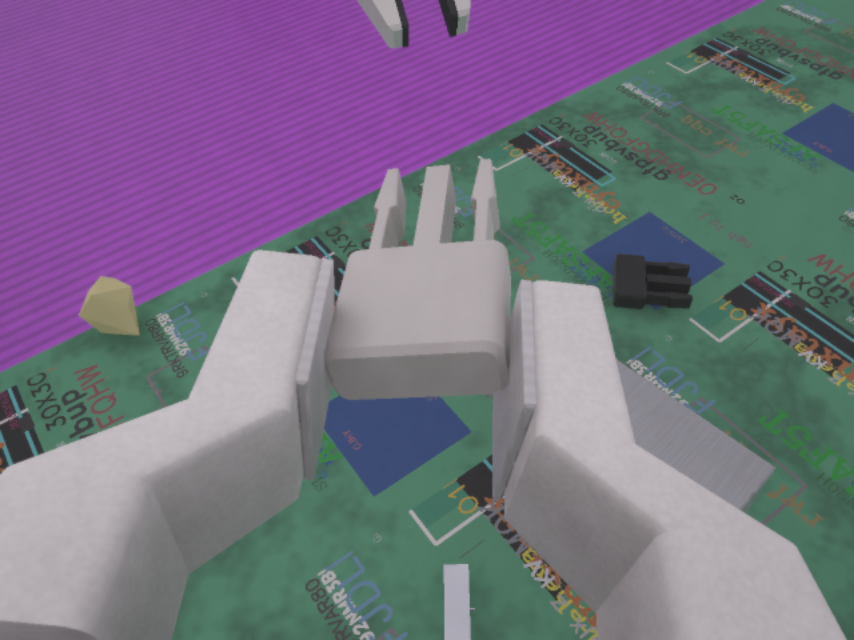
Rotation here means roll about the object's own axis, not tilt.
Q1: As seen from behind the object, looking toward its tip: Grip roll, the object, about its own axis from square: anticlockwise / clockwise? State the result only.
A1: Anticlockwise
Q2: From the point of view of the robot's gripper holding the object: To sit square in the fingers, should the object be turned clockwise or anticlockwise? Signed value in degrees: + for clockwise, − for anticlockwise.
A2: 16
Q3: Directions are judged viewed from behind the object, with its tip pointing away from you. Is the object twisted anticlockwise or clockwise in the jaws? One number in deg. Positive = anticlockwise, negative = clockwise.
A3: 16
